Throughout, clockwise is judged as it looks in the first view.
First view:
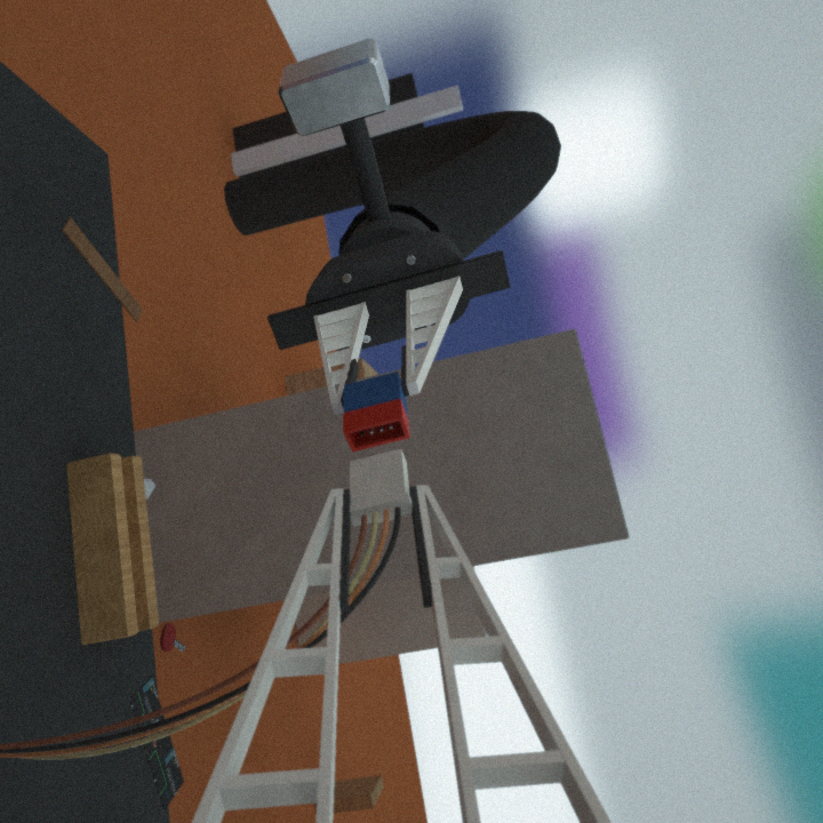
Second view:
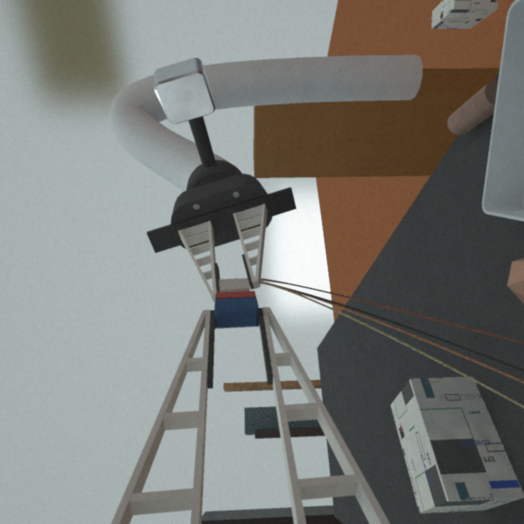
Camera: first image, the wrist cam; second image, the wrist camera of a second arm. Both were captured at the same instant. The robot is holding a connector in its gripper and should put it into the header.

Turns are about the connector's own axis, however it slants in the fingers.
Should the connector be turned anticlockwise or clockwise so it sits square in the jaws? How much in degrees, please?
15.9° clockwise
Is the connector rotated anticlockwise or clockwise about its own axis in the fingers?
anticlockwise
